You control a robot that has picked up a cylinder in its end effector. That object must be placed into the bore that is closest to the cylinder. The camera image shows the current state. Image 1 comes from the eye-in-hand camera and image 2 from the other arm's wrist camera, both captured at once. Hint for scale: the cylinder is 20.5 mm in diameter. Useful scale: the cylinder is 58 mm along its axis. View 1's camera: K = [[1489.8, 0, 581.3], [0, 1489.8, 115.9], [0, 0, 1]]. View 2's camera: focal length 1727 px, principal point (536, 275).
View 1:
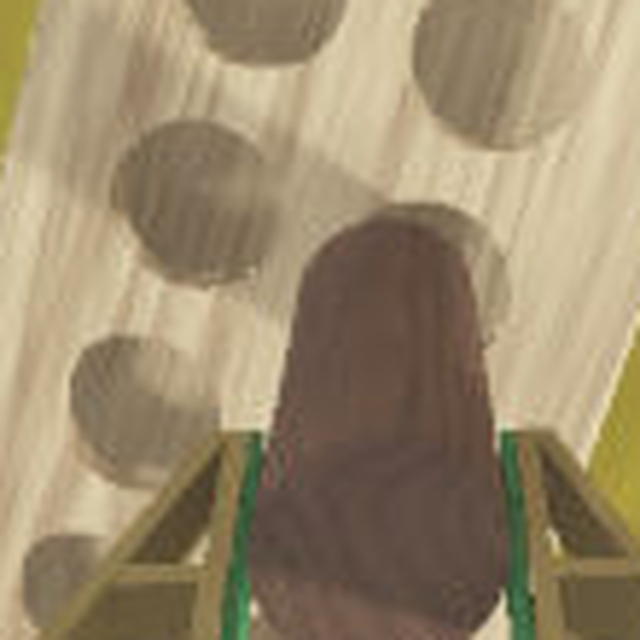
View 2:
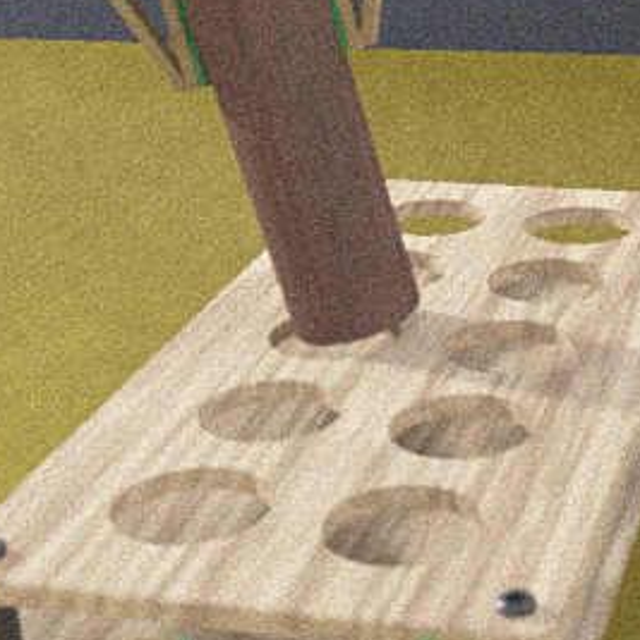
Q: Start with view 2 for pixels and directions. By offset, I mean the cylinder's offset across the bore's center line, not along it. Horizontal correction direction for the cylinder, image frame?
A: left

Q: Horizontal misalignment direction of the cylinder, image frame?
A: right

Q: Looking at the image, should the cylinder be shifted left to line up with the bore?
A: Yes

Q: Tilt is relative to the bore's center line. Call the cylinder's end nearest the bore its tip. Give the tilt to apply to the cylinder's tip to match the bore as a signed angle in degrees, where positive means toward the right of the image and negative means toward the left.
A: -13°

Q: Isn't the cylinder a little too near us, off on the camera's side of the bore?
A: No
